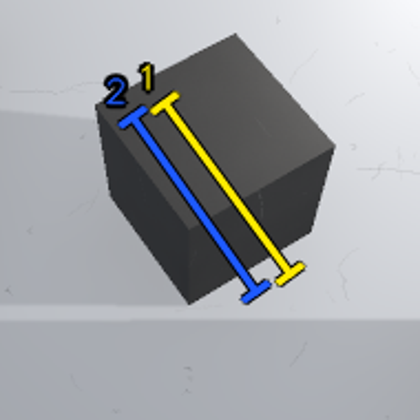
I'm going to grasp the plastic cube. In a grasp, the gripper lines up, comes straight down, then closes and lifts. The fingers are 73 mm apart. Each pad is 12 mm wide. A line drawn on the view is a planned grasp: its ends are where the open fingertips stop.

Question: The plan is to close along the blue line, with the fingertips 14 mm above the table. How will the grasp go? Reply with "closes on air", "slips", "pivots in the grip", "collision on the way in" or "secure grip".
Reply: secure grip
